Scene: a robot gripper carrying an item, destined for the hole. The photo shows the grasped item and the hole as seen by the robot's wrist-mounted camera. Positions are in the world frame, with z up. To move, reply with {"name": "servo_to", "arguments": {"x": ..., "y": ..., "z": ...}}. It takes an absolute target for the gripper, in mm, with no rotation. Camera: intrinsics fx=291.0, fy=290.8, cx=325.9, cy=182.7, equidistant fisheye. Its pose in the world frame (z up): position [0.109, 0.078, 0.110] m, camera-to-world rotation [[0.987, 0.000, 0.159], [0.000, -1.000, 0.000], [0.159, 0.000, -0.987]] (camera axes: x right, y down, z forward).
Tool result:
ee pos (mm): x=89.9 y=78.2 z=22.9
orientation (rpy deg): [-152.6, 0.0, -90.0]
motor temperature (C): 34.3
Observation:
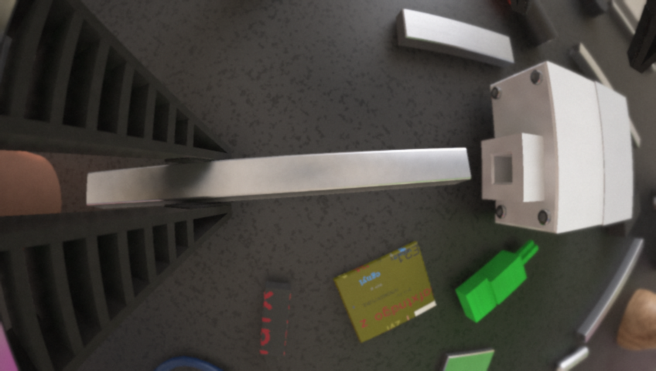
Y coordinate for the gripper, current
78.2
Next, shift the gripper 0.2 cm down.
{"name": "servo_to", "arguments": {"x": 89.9, "y": 78.2, "z": 20.9}}
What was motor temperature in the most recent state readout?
34.3 C
